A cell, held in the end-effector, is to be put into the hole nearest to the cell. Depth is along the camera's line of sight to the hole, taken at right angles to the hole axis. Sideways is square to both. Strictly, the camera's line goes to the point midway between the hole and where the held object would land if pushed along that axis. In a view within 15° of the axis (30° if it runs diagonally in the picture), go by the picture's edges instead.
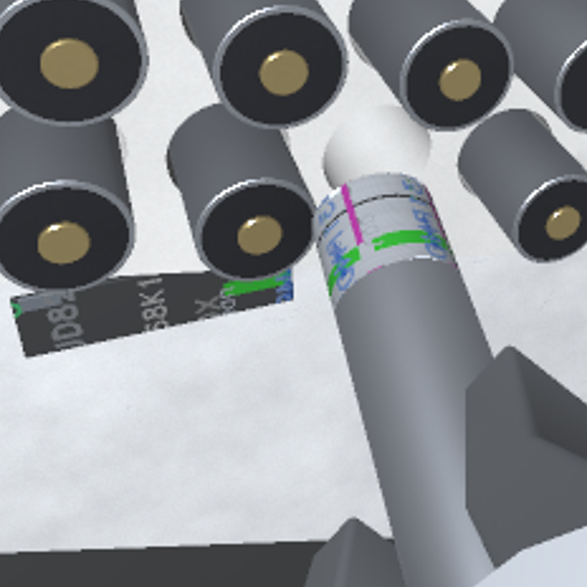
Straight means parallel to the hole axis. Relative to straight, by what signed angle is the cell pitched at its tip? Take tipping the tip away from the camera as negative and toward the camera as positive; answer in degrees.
+12°
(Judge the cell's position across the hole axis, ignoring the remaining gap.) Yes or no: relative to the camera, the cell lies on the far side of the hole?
No
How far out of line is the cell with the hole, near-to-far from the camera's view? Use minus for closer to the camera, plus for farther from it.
-11.7 mm
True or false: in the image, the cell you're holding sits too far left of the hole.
True
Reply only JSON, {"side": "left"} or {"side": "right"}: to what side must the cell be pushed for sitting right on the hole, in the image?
{"side": "right"}
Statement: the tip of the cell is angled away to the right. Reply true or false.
true
